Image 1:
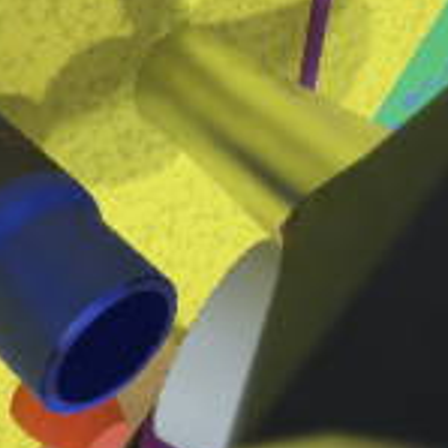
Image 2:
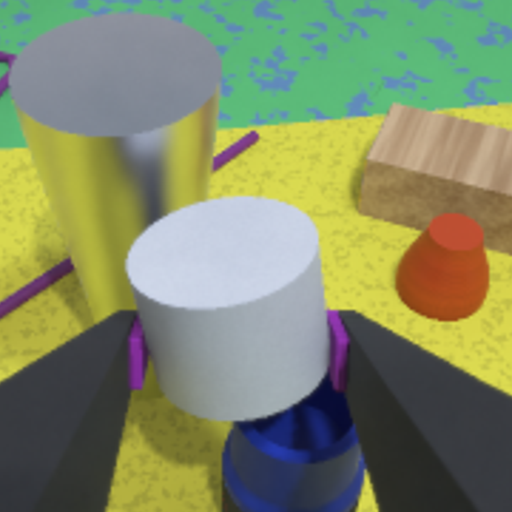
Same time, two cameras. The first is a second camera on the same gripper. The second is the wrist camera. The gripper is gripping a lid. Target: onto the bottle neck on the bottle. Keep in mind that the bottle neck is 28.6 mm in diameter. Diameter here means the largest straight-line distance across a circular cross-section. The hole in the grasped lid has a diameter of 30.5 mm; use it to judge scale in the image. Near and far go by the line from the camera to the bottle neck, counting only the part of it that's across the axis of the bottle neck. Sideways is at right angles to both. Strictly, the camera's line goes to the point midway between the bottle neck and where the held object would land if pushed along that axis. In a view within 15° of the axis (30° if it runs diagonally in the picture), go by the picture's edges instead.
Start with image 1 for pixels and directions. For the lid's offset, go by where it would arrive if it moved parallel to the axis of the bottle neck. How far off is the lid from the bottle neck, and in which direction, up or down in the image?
12 mm up
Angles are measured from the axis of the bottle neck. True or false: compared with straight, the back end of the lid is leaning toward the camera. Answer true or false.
false
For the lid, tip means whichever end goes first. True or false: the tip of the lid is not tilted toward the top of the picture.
True
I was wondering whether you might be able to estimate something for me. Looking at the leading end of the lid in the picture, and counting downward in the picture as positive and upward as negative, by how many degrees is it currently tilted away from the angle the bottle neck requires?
+12°
